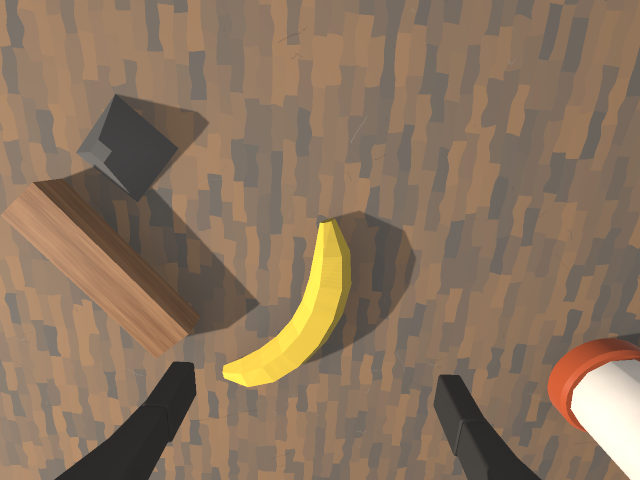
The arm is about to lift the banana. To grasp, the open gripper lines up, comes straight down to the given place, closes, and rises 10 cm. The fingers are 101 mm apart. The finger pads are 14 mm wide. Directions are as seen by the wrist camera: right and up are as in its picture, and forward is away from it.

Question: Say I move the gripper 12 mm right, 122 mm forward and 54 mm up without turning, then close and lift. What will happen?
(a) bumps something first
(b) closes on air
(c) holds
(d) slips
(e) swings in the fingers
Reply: c

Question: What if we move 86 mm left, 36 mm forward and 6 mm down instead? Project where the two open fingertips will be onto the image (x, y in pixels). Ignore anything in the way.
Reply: (60, 360) and (248, 369)
